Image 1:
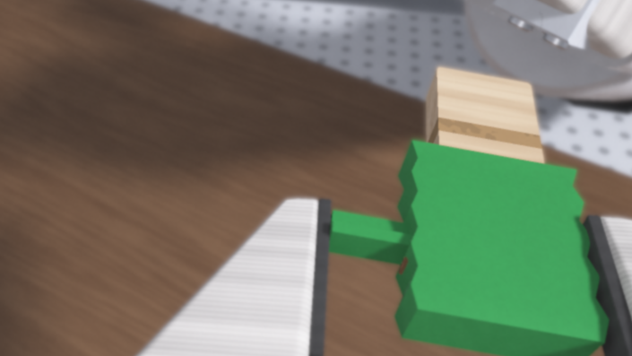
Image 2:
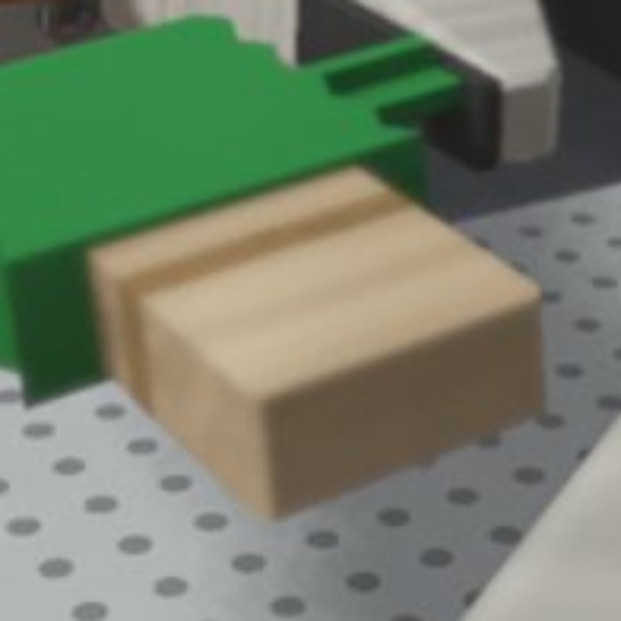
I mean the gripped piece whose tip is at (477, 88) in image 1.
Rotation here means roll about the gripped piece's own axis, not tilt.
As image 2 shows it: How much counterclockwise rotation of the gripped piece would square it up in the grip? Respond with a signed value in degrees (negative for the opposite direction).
-7
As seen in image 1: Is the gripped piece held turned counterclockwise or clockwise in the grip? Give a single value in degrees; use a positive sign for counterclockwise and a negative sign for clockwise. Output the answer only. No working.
-7
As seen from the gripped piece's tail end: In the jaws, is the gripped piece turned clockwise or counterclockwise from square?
Clockwise
